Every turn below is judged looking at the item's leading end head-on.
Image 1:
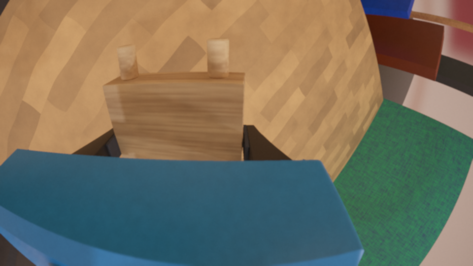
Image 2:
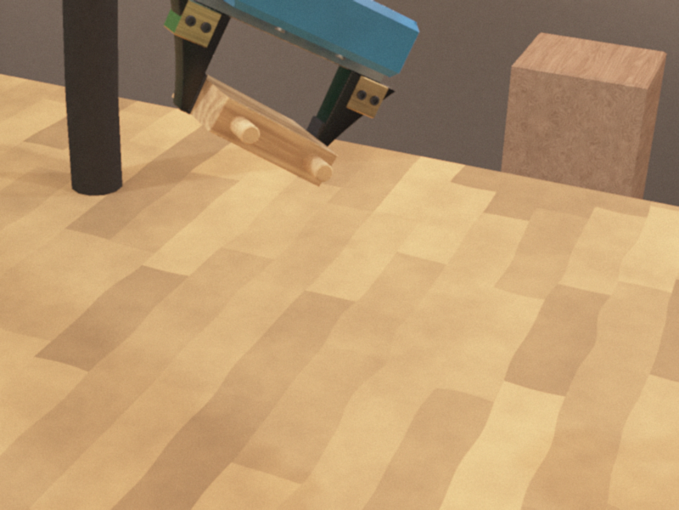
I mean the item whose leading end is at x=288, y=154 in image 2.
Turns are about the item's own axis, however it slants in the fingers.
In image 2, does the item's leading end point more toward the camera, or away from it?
toward
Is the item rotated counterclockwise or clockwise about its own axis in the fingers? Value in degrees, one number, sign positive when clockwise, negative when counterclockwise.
5
